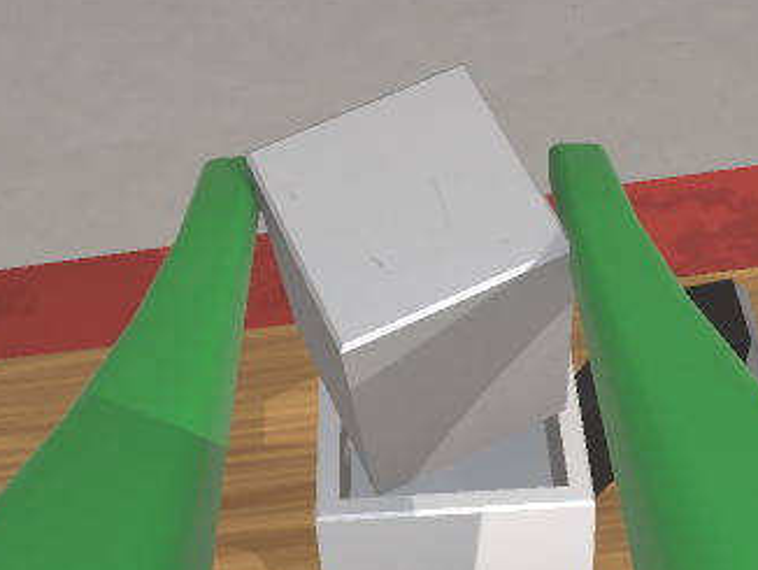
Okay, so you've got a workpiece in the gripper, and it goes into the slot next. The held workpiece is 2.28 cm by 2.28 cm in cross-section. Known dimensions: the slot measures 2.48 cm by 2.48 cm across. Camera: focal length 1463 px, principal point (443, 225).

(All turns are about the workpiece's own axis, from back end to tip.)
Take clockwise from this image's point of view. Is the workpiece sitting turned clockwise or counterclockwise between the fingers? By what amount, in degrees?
Counterclockwise, 23 degrees
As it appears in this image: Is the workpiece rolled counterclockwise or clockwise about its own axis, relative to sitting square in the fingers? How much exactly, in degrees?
Counterclockwise, 23 degrees
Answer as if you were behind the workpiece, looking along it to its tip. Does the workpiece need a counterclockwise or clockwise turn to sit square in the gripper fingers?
Clockwise
